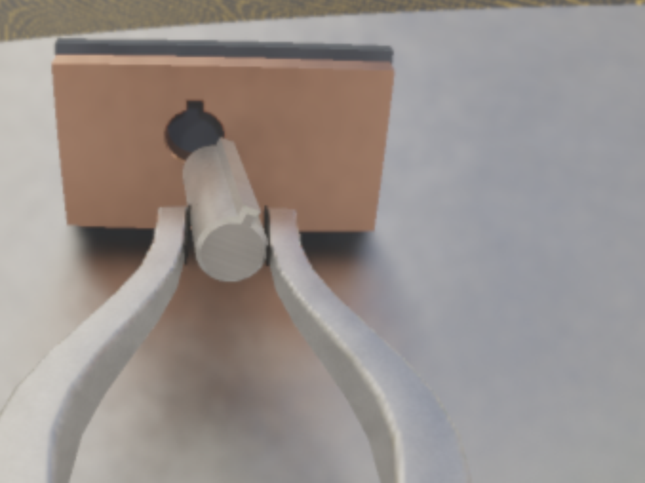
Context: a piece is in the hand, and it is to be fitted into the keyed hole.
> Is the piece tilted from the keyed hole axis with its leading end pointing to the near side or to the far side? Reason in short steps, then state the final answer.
If it were straight, the piece would be seen about 30° from end-on
It's seen about 22° from end-on
Its rear end leans 30 - 22 = 8° to the near side, so its leading end points to the far side
So: far side
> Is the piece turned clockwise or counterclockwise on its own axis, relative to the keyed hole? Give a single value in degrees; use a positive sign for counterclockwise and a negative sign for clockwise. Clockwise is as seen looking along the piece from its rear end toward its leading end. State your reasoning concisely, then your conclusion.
Across its leading end, its midline runs from [188, 163] to [233, 180]
Matched to the keyed hole, that would run from [186, 172] to [235, 170]
So it's rolled about 24° clockwise
So: -24
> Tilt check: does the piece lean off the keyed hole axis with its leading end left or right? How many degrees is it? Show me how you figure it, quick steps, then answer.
Leading end at [211, 171]
50 mm back along its center line: [230, 242]
If it were straight, that would be at [205, 266]
The difference has a component of 22.0 px right
At about 3.91 px/mm, that's 22.0 / 3.91 = 5.6 mm
Its rear end leans asin(5.6 / 50) = 6° that way, so its leading end points left
So: left, 6°
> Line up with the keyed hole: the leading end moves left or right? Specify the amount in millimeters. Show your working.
Leading end at [211, 171], keyed hole at [195, 137]
Gap along the axis ≈ 2.2 mm
Pushed straight in, it lands at [211, 168]
Its miss has a component of 18.8 px right
Scale that way ≈ 3.16 px/mm
Offset = 18.8 / 3.16 = 5.9 mm
So: left, 5.9 mm
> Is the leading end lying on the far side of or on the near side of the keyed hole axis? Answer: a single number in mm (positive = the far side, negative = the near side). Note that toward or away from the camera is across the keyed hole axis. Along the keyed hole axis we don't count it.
10.5
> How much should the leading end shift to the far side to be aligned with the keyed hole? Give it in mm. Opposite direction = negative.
-10.5
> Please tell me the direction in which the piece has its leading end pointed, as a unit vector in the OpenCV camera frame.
[-0.17, -0.30, 0.94]
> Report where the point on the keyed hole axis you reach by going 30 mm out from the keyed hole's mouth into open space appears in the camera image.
[189, 186]
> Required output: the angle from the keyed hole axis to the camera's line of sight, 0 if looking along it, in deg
27°
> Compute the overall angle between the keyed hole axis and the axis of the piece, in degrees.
11°
